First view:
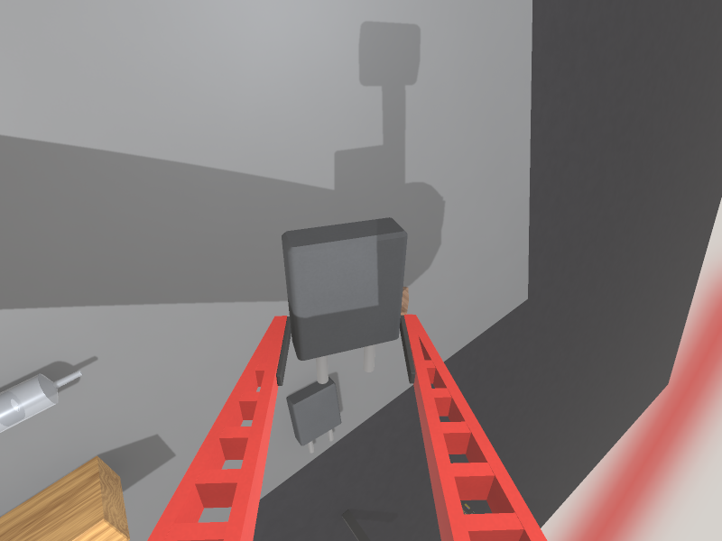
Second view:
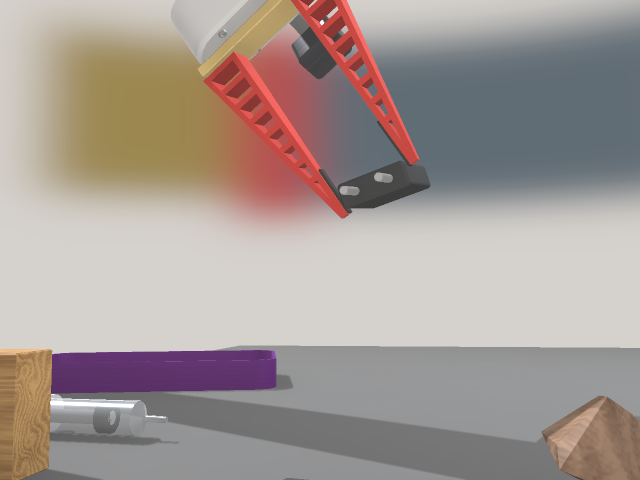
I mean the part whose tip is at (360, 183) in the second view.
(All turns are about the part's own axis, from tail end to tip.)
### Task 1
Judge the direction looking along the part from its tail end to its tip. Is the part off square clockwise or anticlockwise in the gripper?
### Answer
Anticlockwise
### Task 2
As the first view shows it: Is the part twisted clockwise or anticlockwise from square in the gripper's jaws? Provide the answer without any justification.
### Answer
Anticlockwise
